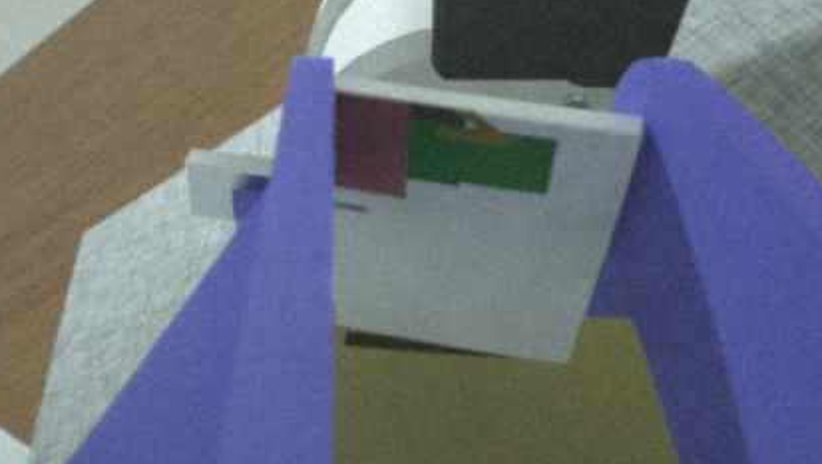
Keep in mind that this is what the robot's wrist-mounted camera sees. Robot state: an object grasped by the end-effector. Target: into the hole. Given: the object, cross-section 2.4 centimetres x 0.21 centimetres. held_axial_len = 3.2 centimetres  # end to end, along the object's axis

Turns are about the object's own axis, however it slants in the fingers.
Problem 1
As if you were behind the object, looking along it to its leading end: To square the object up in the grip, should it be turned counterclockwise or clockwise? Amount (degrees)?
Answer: 16° counterclockwise

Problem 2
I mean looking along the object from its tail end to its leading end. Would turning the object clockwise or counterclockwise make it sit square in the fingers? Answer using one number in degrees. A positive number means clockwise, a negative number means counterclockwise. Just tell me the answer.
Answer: -16
